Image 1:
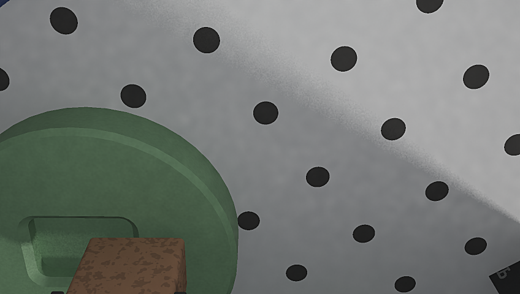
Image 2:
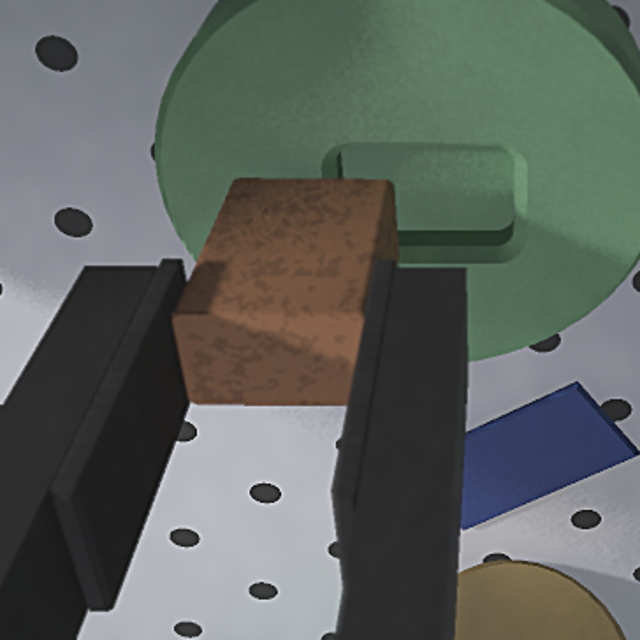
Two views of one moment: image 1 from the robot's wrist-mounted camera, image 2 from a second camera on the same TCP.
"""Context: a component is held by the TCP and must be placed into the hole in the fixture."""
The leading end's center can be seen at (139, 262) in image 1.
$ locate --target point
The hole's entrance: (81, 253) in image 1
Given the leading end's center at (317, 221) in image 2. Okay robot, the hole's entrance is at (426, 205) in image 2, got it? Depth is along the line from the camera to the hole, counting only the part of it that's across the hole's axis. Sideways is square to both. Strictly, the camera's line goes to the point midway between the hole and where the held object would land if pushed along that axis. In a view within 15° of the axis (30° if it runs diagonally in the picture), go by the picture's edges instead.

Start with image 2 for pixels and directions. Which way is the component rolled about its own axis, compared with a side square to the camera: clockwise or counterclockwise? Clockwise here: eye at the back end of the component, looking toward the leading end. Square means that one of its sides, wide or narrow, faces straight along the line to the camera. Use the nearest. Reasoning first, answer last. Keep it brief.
Across its leading end, its midline runs from (237, 220) to (397, 221)
Square to the camera, that would run from (238, 201) to (394, 240)
So it's rolled about 18° counterclockwise
Answer: Counterclockwise
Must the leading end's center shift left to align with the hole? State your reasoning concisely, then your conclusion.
Leading end at (317, 221), hole at (426, 205)
Gap along the axis ≈ 3.3 mm
Pushed straight in, it lands at (322, 204)
Its miss has a component of 101.8 px left
Scale that way ≈ 7.51 px/mm
Offset = 101.8 / 7.51 = 13.6 mm
Answer: No
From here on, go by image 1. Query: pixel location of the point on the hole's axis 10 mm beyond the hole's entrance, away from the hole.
(68, 282)
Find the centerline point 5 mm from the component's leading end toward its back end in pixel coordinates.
(135, 277)
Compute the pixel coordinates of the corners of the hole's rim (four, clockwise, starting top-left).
(23, 222), (129, 222), (136, 281), (36, 281)
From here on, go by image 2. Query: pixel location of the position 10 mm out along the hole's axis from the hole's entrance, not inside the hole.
(419, 257)
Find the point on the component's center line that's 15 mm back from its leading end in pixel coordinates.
(292, 305)
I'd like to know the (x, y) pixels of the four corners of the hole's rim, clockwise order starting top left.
(332, 152), (514, 154), (513, 254), (342, 254)
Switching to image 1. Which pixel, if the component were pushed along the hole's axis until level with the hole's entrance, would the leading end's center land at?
(142, 253)
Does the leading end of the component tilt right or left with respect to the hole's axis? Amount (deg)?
0°
